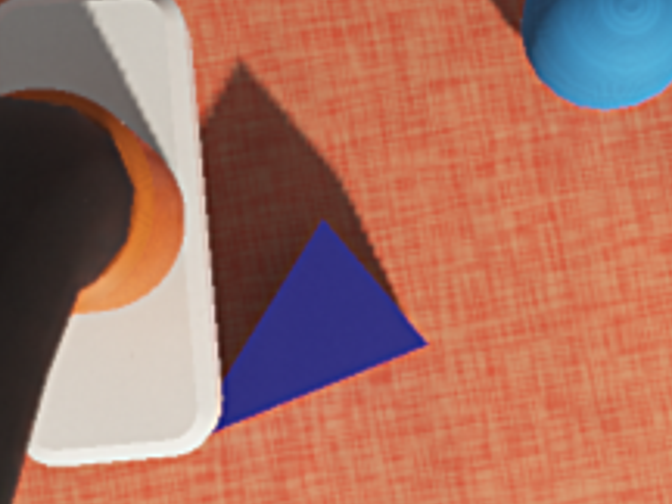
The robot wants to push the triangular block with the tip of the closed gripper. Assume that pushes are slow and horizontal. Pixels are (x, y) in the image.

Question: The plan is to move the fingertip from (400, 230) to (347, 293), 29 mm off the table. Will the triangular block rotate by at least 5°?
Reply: No.
